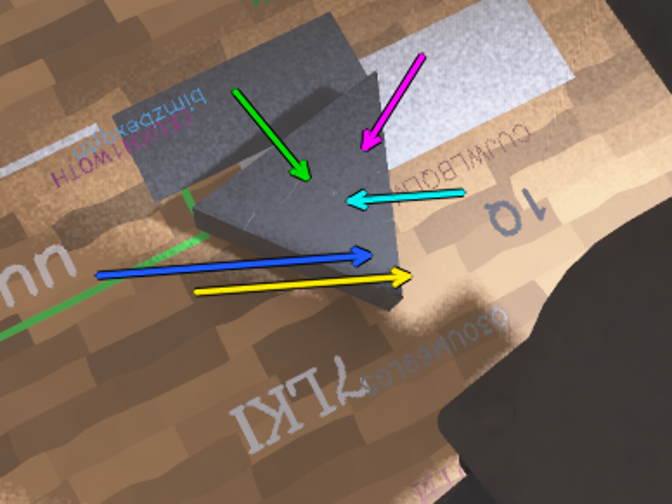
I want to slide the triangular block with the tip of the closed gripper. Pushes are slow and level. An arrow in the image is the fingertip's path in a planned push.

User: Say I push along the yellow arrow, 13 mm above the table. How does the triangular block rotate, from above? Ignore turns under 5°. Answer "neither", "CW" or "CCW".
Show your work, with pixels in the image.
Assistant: The push goes from (196, 292) to (408, 276).
In the image, it goes mostly right.
The center of mass is at (320, 201).
The push's line passes below the center of mass.
Pushing right, below the center of mass, turns it counterclockwise.
Answer: CCW
